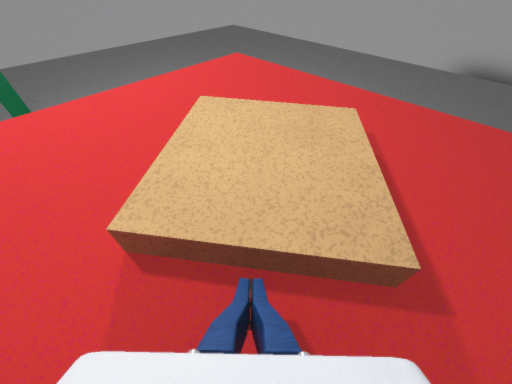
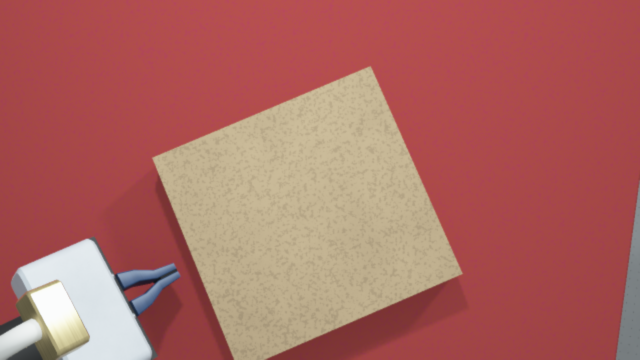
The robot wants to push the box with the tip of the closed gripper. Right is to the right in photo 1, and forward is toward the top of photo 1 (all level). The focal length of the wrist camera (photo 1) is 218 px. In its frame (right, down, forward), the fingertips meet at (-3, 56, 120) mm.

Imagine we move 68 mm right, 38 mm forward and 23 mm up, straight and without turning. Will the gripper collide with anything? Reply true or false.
true
